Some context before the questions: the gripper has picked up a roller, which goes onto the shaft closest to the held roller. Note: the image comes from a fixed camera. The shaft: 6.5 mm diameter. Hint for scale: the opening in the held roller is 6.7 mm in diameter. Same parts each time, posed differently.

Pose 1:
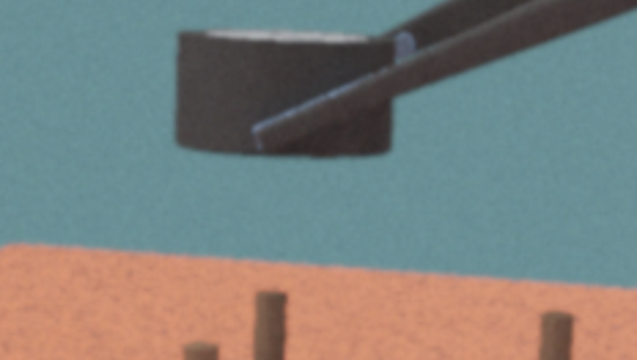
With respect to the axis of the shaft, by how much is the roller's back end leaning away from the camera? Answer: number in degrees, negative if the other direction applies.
+2
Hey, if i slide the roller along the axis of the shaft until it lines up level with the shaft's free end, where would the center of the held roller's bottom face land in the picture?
(278, 292)

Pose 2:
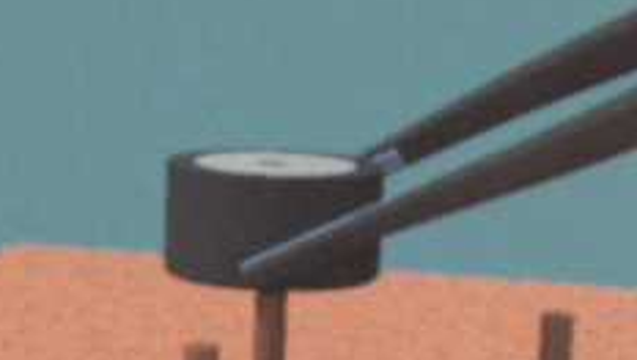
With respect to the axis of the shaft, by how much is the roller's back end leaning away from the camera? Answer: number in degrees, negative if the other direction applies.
0
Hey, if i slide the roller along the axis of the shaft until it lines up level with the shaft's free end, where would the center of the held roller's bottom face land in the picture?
(271, 292)

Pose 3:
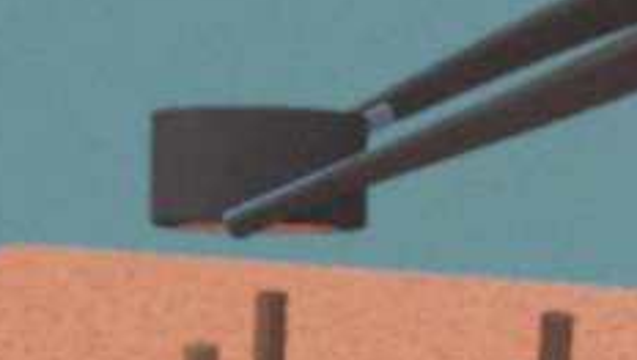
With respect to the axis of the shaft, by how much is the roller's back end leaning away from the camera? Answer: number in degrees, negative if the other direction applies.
+12
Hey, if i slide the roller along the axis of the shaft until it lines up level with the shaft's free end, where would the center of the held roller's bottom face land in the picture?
(256, 293)

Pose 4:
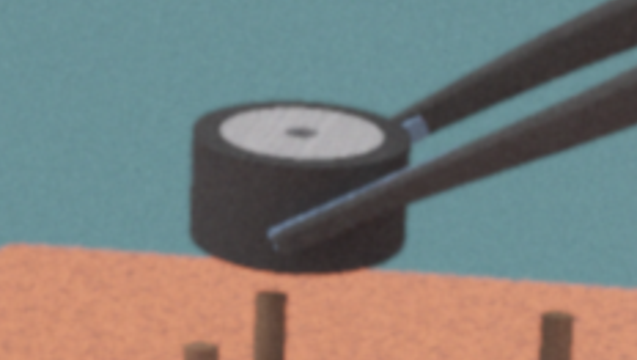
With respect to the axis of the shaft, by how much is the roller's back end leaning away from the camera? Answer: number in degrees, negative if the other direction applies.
-10
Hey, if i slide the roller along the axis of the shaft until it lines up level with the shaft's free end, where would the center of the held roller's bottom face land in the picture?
(295, 292)

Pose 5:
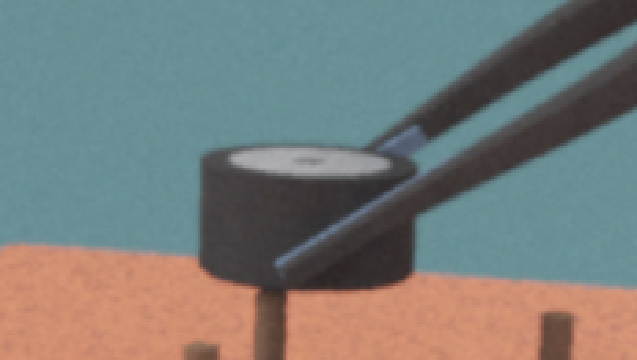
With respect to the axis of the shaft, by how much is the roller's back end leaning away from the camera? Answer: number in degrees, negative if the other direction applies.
-2
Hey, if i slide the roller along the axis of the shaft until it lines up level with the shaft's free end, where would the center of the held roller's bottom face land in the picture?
(305, 292)
